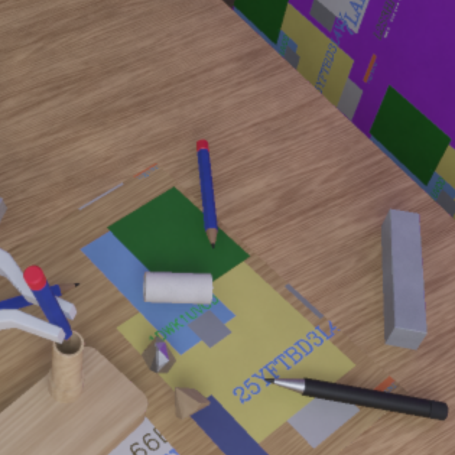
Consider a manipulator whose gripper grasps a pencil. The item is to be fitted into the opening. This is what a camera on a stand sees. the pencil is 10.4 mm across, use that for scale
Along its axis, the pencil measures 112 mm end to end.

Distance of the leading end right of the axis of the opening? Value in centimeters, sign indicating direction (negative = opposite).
0.03
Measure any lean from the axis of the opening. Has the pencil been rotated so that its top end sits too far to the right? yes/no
no
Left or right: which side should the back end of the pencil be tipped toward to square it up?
Right
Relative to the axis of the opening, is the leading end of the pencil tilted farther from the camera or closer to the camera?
Farther
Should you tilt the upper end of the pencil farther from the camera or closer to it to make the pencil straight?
farther
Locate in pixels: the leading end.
[69, 340]
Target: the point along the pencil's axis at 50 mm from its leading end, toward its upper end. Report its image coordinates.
[54, 314]
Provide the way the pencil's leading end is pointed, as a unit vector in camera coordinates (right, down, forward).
[0.19, 0.45, 0.87]
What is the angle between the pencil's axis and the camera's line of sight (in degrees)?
20 deg
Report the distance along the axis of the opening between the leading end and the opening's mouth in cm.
0.47 cm
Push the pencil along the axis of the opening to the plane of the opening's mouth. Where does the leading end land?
[68, 344]
